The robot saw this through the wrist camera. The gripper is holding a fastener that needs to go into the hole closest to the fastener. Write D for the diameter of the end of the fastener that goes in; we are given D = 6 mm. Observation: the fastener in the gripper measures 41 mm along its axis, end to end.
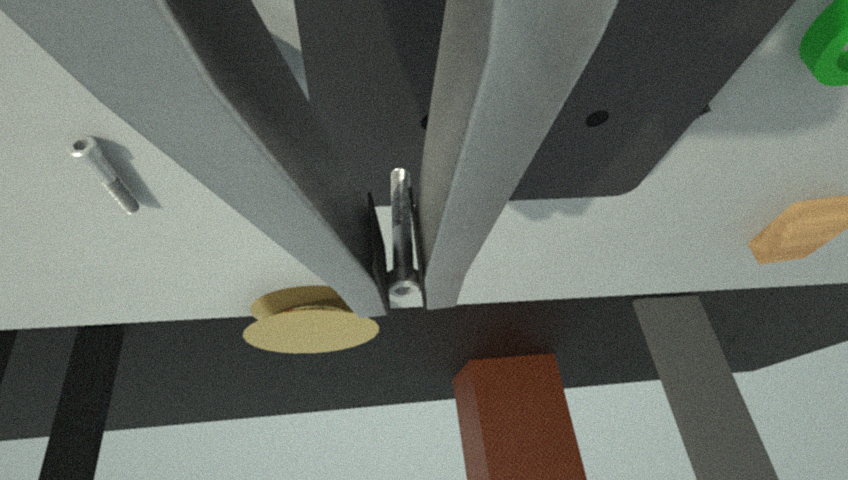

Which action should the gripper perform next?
Tilt the fastener's tail end 3 degrees right and 4 degrees away from the camera, pivoting on its leading end. Move the fastener 12.1 mm right and 9.9 mm towards the camera. Then slide it straight in.
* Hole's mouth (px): (432, 122)
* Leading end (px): (400, 173)
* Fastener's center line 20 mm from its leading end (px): (401, 226)
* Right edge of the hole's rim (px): (444, 120)
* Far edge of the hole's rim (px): (433, 130)
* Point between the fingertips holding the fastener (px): (403, 277)
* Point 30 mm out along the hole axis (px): (446, 204)
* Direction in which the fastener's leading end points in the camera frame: [-0.05, -0.84, 0.54]
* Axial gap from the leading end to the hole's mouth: 10.1 mm
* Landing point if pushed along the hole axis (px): (397, 148)
